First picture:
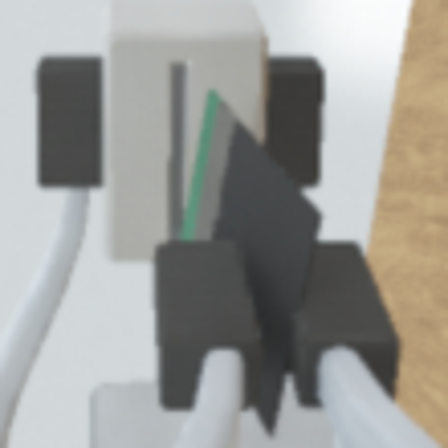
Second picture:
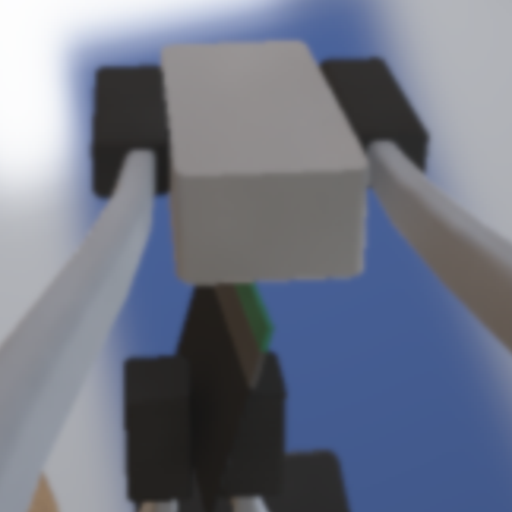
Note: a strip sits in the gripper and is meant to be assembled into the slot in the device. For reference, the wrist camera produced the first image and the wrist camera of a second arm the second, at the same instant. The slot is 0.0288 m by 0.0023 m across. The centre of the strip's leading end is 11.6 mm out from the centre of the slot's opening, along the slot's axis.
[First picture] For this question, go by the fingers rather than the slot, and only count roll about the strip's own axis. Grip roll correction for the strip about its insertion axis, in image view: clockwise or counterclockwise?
counterclockwise
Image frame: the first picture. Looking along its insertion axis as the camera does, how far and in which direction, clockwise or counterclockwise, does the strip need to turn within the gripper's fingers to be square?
It needs to turn 9° counterclockwise in the fingers.
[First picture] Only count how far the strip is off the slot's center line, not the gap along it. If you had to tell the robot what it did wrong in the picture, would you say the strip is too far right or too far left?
I'd say it's too far right.
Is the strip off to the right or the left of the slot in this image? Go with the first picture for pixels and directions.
The right
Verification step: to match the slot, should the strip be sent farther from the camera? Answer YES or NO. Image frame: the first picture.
YES
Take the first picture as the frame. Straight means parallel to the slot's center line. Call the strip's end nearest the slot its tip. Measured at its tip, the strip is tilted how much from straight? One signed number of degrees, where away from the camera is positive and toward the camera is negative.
-2°
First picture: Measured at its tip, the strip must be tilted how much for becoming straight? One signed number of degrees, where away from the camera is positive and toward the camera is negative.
+2°
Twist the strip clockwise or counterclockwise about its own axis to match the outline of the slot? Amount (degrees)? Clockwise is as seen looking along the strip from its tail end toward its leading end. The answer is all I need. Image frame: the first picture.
Counterclockwise, 8°
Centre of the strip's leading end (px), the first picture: (194, 183)
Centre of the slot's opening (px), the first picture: (178, 154)
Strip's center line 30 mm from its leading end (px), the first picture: (279, 306)
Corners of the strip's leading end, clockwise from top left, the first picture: (207, 91), (214, 91), (181, 270), (174, 270)
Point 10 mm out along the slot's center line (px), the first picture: (181, 186)
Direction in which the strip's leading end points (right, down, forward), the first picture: [-0.28, -0.33, 0.90]
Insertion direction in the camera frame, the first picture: [-0.04, -0.34, 0.94]
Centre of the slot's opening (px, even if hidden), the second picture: (254, 196)
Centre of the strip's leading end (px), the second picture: (242, 258)
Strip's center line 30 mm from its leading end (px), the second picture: (195, 417)
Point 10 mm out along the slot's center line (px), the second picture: (254, 255)
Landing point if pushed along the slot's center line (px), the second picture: (243, 191)
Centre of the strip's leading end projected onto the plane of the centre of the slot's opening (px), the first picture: (188, 146)
